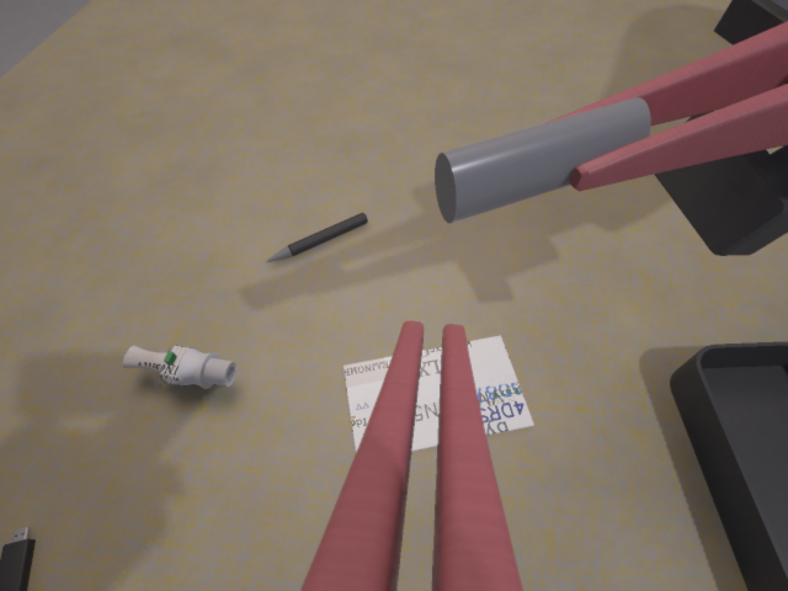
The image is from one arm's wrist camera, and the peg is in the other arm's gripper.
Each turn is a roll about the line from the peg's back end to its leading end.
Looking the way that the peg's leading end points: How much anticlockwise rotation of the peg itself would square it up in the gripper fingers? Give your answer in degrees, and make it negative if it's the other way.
15
